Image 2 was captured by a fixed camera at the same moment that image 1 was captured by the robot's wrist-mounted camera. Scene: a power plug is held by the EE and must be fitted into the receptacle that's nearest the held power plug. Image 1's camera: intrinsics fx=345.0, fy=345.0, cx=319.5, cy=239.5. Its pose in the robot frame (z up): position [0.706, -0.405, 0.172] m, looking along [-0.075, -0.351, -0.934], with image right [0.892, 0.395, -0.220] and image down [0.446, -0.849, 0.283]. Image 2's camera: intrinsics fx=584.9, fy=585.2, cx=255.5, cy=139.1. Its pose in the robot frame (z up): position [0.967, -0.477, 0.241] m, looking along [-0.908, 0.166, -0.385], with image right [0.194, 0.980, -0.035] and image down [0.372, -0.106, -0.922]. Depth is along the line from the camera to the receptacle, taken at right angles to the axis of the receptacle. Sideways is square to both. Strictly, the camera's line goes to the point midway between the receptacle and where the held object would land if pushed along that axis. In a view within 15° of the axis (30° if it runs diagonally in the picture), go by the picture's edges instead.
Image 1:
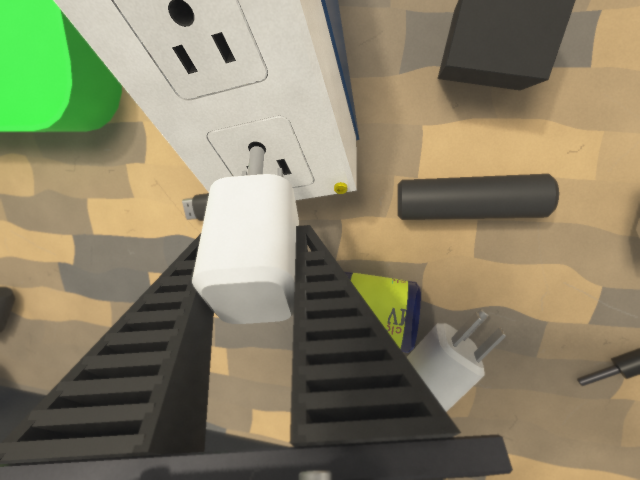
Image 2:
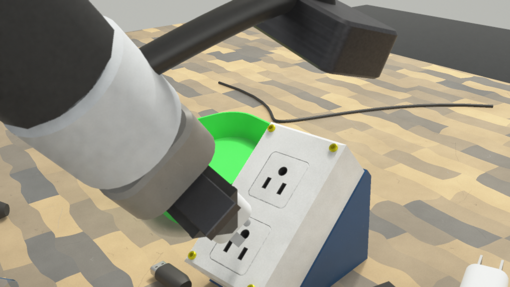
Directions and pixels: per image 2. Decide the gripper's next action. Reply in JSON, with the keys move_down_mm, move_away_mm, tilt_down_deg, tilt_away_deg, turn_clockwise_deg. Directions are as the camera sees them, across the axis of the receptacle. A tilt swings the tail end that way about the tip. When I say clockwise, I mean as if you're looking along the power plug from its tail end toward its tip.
{"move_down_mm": 5.9, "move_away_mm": 1.7, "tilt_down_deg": 1, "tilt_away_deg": 6, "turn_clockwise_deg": -13}
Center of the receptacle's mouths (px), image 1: (263, 160)
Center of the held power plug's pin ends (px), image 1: (260, 164)
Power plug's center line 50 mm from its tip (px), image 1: (250, 291)
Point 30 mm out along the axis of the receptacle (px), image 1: (250, 223)
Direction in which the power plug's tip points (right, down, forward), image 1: [-0.05, -0.81, 0.59]
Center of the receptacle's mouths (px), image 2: (239, 242)
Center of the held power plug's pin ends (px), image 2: (240, 230)
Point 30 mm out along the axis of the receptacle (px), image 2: (214, 221)
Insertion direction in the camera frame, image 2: [0.47, 0.52, 0.71]
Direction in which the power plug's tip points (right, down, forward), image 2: [0.39, 0.49, 0.78]
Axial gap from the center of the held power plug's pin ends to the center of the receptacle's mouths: 8.6 mm
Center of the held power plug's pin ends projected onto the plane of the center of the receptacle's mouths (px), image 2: (247, 236)
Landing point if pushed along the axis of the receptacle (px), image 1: (264, 148)
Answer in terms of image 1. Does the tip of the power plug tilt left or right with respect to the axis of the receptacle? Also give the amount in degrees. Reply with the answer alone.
Left, 5°
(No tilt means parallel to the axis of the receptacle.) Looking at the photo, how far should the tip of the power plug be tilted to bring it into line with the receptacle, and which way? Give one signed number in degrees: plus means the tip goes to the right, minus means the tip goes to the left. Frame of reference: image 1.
5°
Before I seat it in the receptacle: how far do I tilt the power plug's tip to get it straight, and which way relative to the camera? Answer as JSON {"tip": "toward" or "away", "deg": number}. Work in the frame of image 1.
{"tip": "toward", "deg": 3}
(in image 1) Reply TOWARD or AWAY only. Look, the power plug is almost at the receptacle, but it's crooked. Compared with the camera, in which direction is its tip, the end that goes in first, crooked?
AWAY
